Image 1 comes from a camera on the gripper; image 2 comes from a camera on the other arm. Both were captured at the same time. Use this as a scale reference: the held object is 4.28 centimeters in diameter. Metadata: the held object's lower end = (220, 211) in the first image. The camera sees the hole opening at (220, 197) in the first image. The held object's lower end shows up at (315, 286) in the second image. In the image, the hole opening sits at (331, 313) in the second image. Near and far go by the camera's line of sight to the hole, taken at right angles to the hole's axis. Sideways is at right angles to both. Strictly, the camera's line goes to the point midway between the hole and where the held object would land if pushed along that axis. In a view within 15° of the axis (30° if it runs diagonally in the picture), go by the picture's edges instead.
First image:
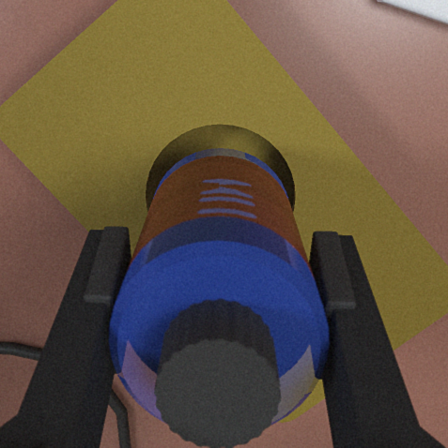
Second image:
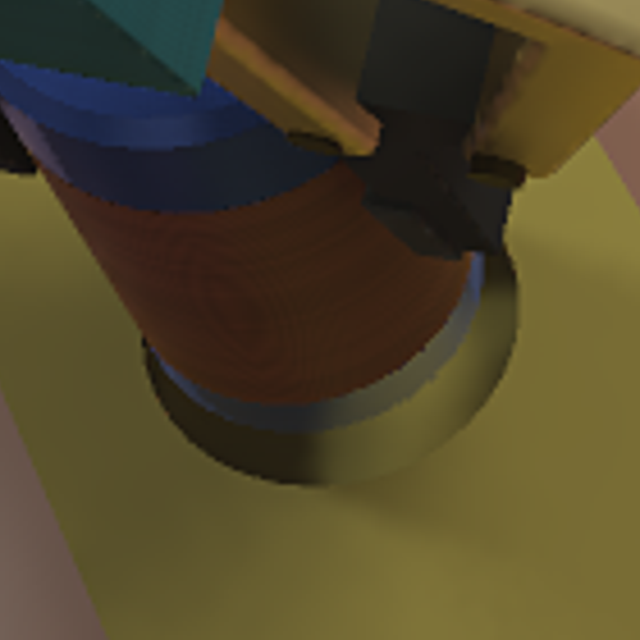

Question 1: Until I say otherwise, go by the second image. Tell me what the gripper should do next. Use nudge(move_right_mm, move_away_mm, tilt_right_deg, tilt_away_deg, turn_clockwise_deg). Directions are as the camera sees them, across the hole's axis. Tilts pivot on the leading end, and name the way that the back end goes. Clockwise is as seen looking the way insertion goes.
nudge(0.5, 1.1, 0, 0, 0)
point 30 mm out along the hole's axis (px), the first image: (219, 236)
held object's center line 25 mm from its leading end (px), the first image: (220, 248)
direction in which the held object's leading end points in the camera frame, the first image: [0.02, -0.20, 0.98]
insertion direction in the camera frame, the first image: [0.02, -0.20, 0.98]
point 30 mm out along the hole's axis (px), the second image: (280, 192)
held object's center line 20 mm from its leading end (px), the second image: (280, 203)
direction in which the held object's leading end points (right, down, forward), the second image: [0.00, 0.40, 0.92]
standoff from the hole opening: 9.5 mm
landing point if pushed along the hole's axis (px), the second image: (330, 322)
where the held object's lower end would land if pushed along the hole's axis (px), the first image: (220, 200)
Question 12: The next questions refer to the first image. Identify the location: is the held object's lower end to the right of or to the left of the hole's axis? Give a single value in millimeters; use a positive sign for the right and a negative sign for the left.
0.3
